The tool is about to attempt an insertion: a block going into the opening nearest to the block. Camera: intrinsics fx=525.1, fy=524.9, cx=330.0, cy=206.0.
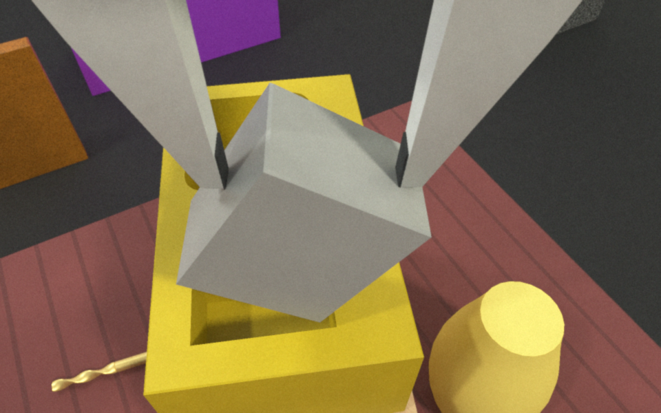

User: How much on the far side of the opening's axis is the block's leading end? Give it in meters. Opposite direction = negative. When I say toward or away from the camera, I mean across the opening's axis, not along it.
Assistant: -0.002
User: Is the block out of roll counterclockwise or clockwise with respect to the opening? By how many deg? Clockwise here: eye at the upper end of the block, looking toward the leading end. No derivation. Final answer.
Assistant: Clockwise, 7 deg
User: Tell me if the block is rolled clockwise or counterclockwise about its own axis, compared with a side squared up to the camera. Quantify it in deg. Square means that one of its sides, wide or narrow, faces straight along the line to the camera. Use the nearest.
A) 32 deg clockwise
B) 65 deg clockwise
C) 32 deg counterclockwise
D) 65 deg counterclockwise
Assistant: C
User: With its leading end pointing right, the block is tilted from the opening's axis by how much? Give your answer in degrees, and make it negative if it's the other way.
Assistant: -32
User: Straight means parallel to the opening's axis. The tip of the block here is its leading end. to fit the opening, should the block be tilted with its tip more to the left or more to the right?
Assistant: right
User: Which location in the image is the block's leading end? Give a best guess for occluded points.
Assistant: (254, 262)
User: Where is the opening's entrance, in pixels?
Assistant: (261, 293)
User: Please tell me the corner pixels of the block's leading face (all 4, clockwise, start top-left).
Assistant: (192, 204), (315, 245), (316, 320), (178, 284)
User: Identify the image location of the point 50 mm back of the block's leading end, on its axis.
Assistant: (340, 170)
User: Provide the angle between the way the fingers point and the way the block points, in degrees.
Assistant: 32 deg
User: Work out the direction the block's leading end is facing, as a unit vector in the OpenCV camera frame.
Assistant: [-0.54, 0.54, 0.65]
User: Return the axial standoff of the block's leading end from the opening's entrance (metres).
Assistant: 0.023 m
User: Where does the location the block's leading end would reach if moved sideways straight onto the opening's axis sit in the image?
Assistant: (254, 258)
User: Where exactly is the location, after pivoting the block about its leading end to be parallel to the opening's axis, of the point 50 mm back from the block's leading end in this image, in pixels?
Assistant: (232, 152)
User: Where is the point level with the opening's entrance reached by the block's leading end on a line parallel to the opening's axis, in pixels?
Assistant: (261, 298)
